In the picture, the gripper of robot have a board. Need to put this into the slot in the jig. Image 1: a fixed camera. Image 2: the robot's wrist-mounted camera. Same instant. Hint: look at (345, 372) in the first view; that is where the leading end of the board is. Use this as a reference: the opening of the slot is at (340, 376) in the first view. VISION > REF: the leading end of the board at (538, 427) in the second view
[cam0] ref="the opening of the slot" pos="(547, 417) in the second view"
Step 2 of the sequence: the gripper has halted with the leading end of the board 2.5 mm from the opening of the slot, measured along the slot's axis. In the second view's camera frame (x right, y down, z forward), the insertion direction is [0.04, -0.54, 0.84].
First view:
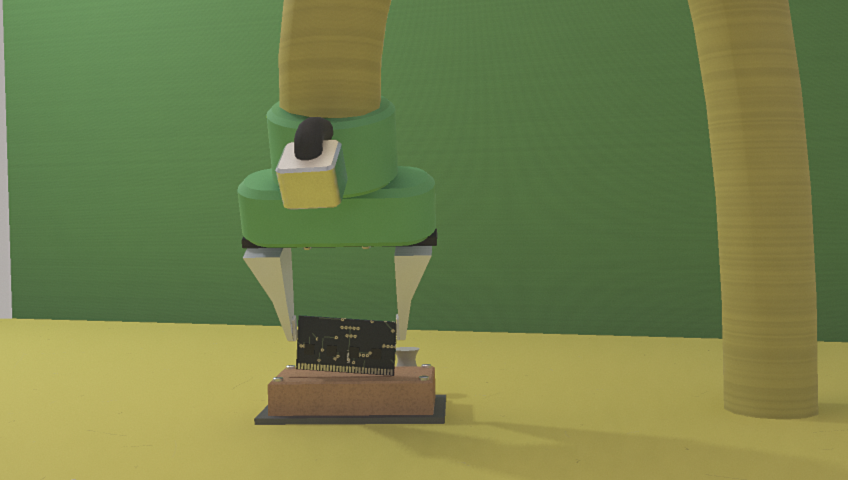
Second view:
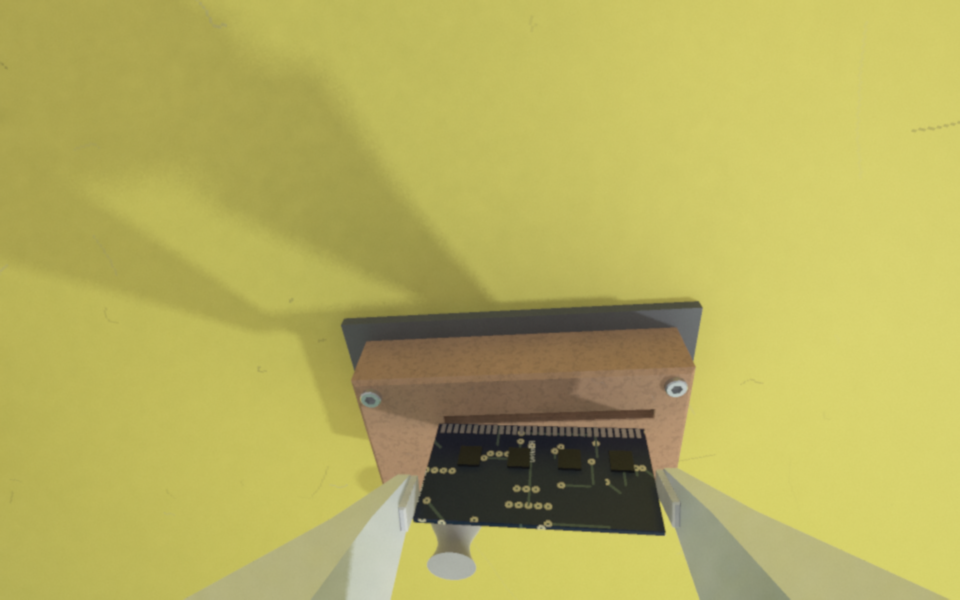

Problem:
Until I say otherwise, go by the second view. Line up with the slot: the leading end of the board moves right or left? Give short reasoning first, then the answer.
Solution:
Leading end at (538, 427), slot at (547, 417)
Gap along the axis ≈ 2.5 mm
Pushed straight in, it lands at (538, 421)
Its miss has a component of 9.4 px left
Scale that way ≈ 3.27 px/mm
Offset = 9.4 / 3.27 = 2.9 mm
Answer: Right
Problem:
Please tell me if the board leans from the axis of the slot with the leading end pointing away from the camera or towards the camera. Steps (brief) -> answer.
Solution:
If it were straight, the board would be seen about 47° from end-on
It's seen about 45° from end-on
Its rear end leans 47 - 45 = 2° towards the camera, so its leading end points away from the camera
Answer: Away
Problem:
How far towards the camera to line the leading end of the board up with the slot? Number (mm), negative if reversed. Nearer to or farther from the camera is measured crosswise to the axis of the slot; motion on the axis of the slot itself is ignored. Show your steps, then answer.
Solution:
The second view: leading end at (538, 427), slot at (547, 417)
The first view: leading end at (345, 372), slot at (340, 376)
Let g be the gap along the axis, d the offset away from the second view's camera, and s the offset to the right in the second view
s ≈ -2.9 mm
In the second view it looks 2.6 mm out along the axis: 0.72 g + 0.7 d + 0.01 s = 2.6
In the first view it looks 2.7 mm out along the axis: 0.98 g + 0.17 d + 0.02 s = 2.7
Solving: g = 2.6 mm, d = 1.0 mm
Answer: 1.0
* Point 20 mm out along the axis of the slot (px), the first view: (339, 344)
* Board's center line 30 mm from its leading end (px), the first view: (347, 325)
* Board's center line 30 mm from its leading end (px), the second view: (535, 513)
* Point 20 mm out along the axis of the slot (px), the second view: (552, 471)
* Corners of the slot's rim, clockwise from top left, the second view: (443, 416), (654, 409), (653, 418), (445, 425)
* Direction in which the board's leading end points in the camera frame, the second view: [0.12, -0.51, 0.85]
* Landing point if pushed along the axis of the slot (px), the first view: (345, 376)
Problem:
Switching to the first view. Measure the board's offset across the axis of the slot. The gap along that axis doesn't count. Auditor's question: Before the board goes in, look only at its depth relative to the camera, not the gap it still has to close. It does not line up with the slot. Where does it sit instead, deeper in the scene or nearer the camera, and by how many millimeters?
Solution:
Deeper in the scene, 1.0 mm
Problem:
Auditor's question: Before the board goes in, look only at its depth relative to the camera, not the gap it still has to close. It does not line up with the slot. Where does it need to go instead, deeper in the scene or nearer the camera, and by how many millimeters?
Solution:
Nearer the camera, 1.0 mm
